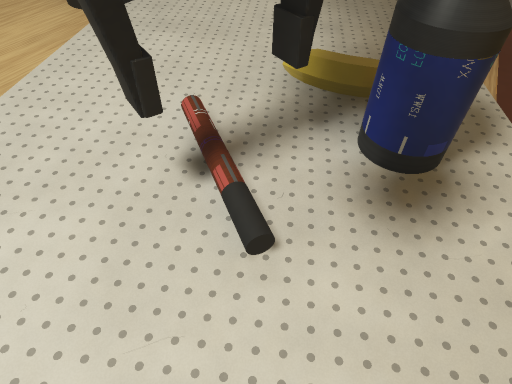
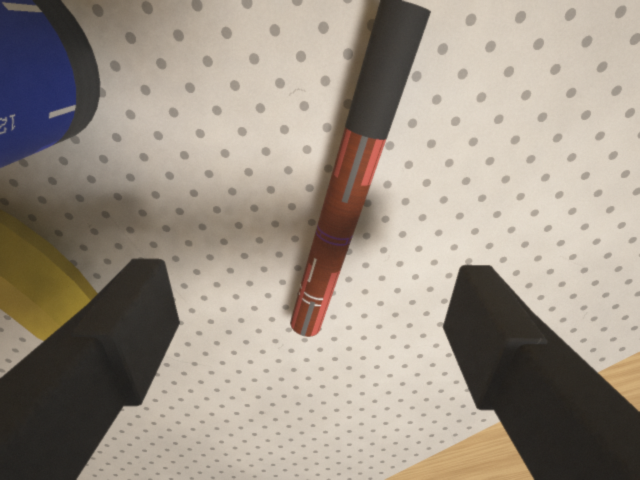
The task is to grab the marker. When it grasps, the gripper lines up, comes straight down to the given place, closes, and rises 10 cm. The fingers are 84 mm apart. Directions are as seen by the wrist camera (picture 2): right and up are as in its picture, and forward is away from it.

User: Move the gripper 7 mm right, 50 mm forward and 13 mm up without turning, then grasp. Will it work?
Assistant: Yes

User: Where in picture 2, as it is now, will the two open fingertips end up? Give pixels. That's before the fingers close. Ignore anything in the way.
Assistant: (237, 246) and (424, 249)

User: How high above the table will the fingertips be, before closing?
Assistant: 7 mm

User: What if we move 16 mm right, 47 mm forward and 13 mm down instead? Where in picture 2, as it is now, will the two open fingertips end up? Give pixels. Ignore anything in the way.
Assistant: (255, 307) and (446, 310)

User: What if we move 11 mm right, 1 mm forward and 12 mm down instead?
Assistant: (210, 331) and (484, 336)

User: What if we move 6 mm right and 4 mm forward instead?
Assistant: (198, 291) and (465, 296)

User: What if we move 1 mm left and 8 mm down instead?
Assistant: (169, 319) and (446, 324)

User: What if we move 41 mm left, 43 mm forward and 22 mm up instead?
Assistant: (120, 227) and (318, 231)

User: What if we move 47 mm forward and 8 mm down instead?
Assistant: (219, 295) and (410, 298)
